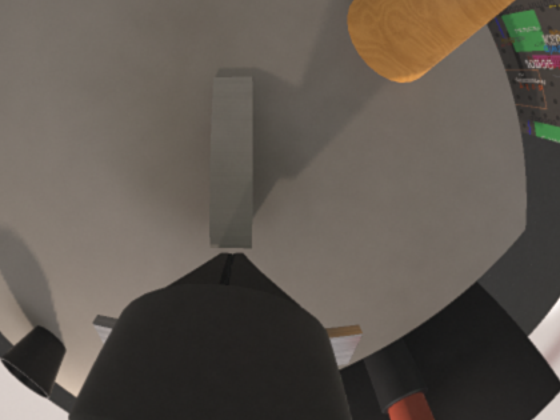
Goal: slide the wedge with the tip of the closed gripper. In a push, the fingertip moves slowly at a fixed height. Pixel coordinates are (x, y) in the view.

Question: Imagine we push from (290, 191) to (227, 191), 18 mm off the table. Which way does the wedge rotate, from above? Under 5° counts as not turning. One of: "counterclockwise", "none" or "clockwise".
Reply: clockwise
